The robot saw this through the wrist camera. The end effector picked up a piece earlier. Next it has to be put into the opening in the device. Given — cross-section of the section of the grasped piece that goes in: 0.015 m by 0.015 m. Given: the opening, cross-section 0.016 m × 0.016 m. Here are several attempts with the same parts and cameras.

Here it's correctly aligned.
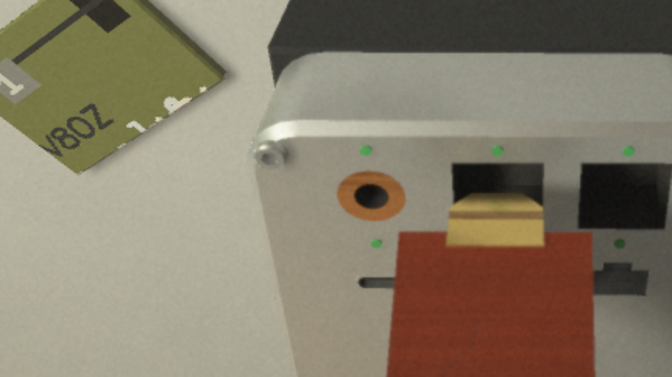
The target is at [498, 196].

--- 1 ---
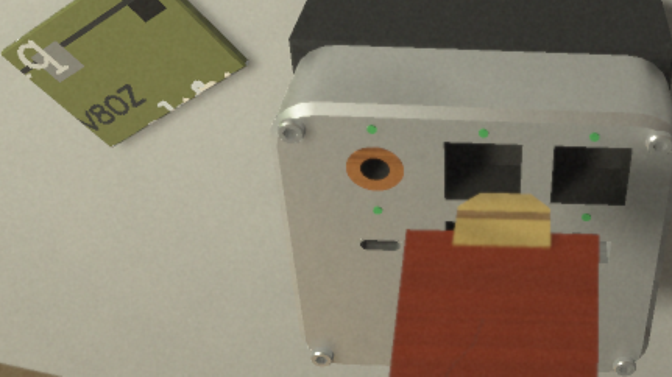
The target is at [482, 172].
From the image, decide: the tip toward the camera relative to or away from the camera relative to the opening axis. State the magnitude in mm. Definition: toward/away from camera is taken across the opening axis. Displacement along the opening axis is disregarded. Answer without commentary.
Toward, 14.1 mm
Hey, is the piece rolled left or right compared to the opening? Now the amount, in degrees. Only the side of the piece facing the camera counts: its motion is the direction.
Left, 2 degrees

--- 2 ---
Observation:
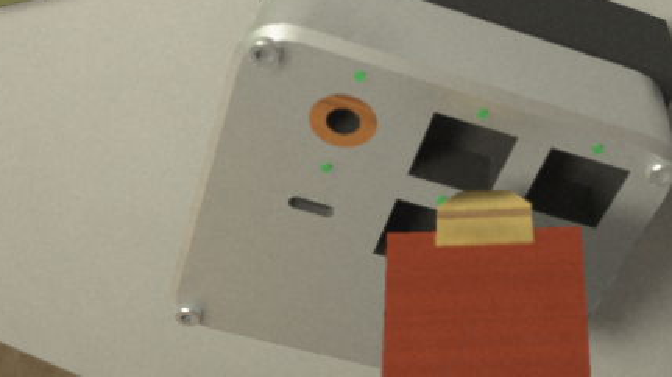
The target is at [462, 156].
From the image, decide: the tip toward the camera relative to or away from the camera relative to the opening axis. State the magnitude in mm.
Away, 1.9 mm
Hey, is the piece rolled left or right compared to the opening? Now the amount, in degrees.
Left, 21 degrees

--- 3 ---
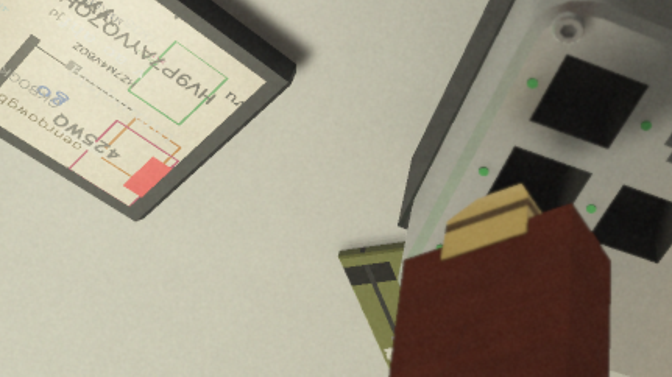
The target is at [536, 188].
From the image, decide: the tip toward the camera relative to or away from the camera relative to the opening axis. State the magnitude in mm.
Toward, 6.9 mm

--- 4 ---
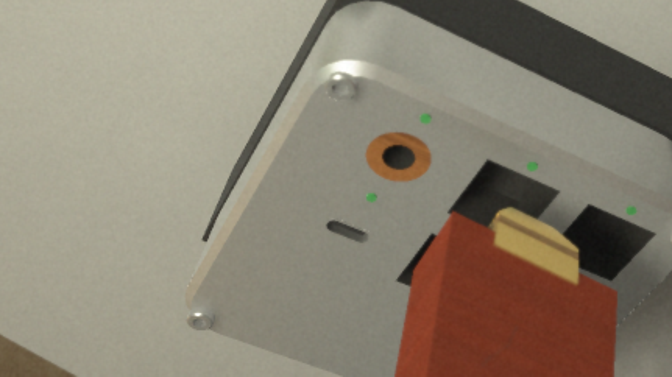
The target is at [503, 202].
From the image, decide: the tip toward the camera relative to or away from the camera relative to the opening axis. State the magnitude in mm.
Toward, 4.8 mm
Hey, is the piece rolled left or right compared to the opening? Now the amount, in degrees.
Left, 2 degrees

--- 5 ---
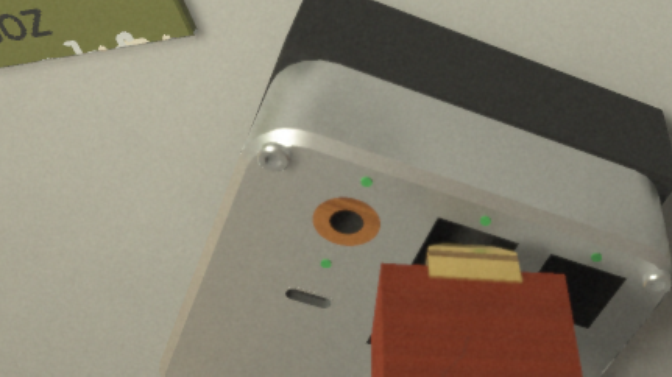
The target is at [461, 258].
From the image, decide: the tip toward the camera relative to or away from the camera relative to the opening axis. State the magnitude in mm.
Toward, 2.8 mm
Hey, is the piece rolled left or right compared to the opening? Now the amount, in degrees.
Left, 15 degrees

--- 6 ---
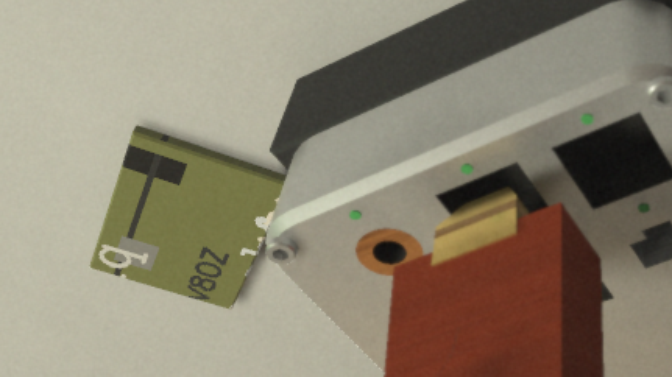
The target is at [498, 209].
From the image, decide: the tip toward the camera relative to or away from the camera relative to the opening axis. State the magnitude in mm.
Away, 0.3 mm
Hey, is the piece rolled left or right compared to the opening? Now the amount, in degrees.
0 degrees
